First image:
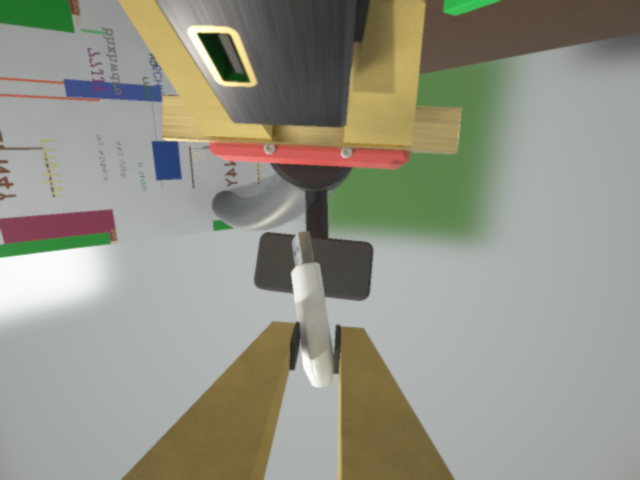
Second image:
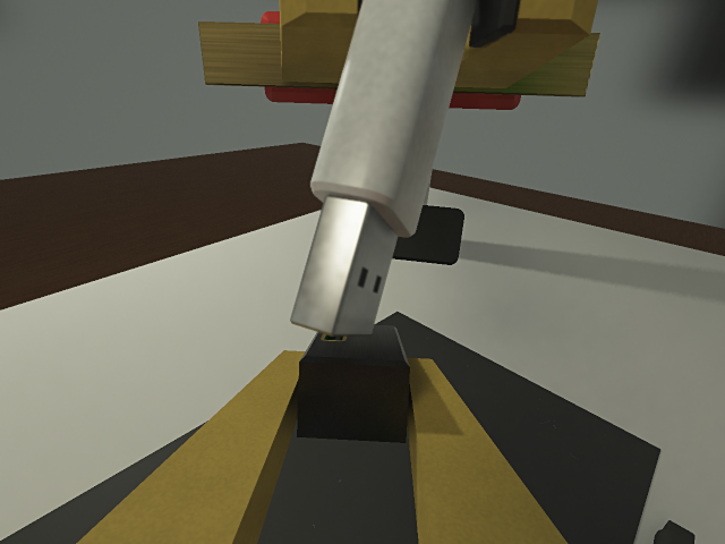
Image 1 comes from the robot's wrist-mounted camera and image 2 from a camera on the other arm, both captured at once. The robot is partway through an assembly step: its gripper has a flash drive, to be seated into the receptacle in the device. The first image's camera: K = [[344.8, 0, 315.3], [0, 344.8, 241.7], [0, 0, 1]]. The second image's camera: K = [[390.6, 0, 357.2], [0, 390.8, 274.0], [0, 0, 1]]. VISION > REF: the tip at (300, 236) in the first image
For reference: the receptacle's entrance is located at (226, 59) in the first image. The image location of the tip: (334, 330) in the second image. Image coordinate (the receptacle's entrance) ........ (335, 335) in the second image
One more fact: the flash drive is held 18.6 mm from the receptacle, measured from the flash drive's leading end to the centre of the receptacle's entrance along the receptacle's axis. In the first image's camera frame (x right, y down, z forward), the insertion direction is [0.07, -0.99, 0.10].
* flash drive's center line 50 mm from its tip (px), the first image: (320, 376)
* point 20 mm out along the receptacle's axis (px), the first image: (214, 181)
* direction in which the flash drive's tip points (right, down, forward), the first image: [-0.15, -0.96, 0.25]
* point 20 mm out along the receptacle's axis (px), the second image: (337, 268)
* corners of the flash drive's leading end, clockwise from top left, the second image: (287, 322), (335, 325), (371, 336), (333, 337)
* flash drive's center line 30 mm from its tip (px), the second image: (411, 54)
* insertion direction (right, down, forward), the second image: [-0.04, 1.00, 0.07]
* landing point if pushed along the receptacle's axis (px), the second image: (328, 506)
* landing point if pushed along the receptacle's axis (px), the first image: (303, 188)
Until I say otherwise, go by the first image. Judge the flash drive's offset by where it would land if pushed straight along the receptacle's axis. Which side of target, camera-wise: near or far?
Far.
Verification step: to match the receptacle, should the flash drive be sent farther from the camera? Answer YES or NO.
NO
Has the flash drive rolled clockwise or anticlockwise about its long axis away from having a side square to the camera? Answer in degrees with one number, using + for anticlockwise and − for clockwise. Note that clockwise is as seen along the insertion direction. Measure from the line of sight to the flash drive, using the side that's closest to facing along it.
-14
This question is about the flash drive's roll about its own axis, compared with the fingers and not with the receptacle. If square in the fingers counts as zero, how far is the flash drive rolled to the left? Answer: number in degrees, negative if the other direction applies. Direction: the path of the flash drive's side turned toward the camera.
-17
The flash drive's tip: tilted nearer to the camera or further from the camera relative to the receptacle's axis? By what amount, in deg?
further, 10 deg
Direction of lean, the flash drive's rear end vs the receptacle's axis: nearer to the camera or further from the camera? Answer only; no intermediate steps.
nearer
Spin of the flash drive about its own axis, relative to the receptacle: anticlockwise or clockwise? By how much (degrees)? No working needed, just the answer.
clockwise, 18 deg
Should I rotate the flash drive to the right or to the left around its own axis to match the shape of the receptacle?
left
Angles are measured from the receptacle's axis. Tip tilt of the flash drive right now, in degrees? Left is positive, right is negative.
+11°
